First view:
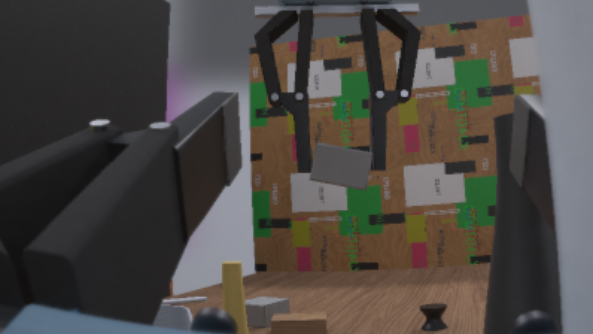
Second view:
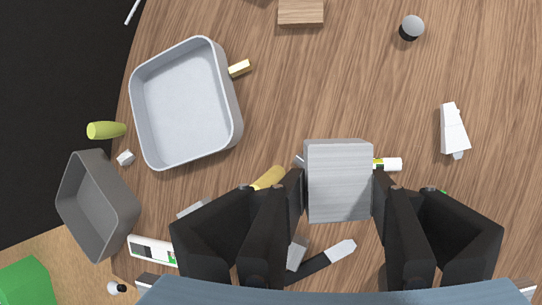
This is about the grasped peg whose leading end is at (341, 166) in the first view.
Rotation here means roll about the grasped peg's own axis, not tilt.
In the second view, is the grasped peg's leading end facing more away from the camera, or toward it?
Away

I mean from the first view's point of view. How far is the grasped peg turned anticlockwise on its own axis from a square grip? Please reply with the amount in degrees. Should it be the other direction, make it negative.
-12
